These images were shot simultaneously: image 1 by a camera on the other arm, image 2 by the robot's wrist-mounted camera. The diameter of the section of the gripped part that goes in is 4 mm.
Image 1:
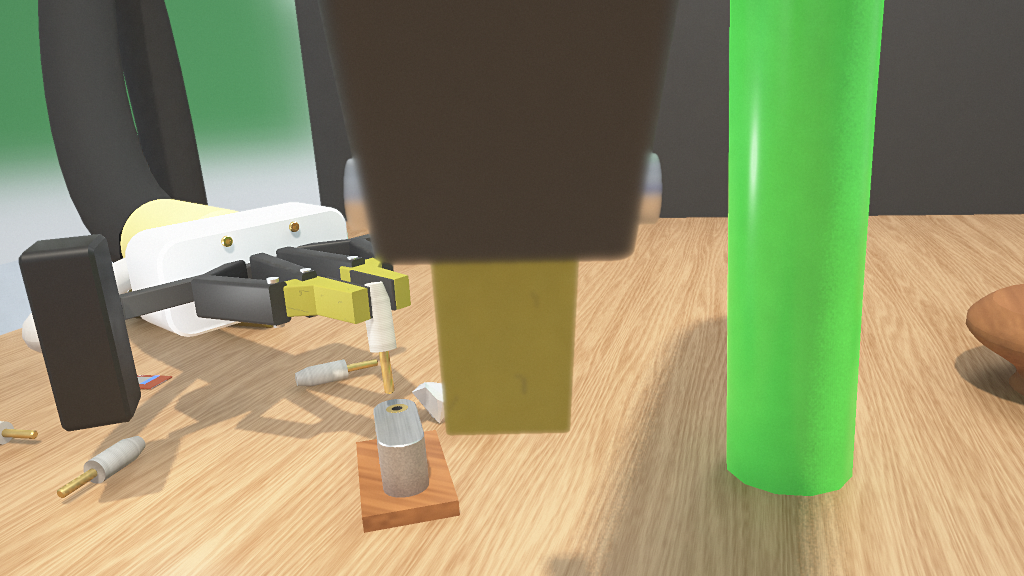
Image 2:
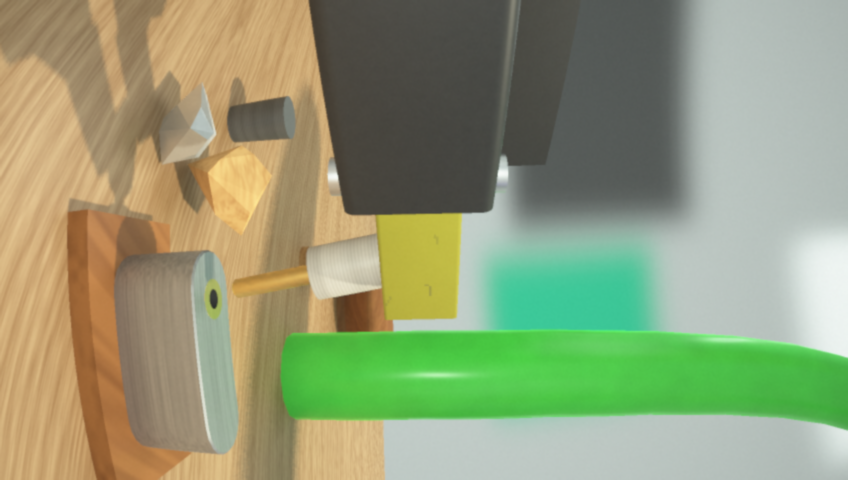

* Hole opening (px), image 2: [213, 299]
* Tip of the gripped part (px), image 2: [234, 289]
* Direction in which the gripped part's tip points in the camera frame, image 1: [0.12, 0.98, 0.13]
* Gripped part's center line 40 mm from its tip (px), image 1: [375, 294]
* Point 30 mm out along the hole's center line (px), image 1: [389, 337]
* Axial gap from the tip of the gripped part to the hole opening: 6 mm
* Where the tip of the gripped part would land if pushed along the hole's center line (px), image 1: [391, 407]
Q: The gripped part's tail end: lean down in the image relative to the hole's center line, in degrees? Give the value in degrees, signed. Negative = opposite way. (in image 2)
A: -8
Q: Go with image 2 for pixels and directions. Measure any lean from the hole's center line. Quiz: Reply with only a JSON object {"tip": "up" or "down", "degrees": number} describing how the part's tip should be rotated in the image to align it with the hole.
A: {"tip": "up", "degrees": 8}
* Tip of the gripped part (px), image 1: [389, 392]
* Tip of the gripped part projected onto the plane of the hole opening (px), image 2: [208, 290]
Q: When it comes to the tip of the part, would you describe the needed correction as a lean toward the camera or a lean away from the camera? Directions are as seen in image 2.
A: Toward
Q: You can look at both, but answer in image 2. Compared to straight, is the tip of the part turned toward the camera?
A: No
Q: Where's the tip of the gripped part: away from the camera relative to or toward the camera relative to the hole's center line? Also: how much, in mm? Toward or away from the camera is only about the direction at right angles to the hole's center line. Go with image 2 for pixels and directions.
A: Toward, 2 mm
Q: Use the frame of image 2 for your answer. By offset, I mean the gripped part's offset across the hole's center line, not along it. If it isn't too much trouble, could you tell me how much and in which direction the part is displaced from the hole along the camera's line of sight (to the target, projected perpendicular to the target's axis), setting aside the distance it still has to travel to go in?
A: 2 mm toward the camera
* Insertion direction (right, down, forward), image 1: [0.06, 0.97, 0.25]
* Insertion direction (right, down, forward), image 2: [-1.00, 0.06, -0.01]
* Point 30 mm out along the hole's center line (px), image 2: [347, 293]
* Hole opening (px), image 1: [397, 408]
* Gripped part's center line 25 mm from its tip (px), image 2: [348, 266]
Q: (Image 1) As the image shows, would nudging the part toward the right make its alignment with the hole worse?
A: No
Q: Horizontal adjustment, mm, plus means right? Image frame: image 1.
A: 2 mm
